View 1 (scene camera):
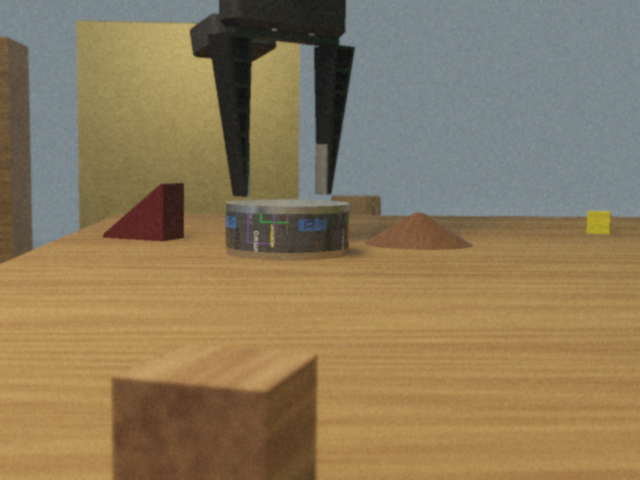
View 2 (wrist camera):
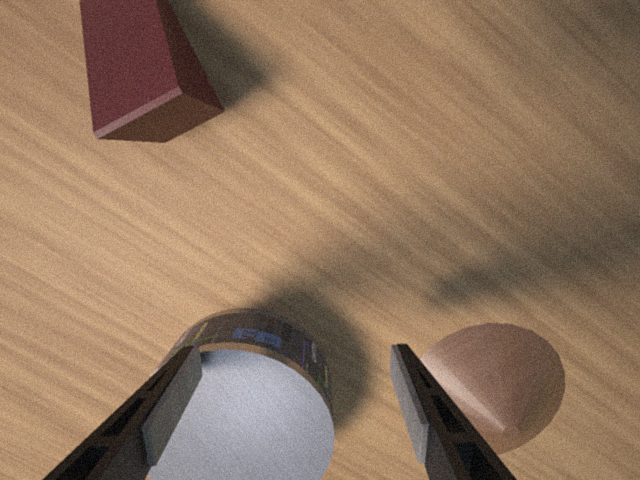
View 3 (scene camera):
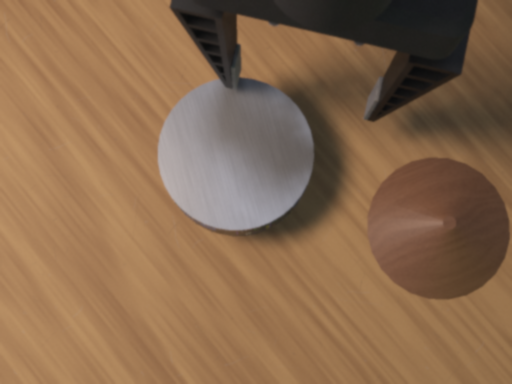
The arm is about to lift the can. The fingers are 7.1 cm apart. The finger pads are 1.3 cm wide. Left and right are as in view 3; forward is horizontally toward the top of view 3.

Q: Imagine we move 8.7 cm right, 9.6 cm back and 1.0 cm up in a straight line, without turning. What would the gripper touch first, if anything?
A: Nothing
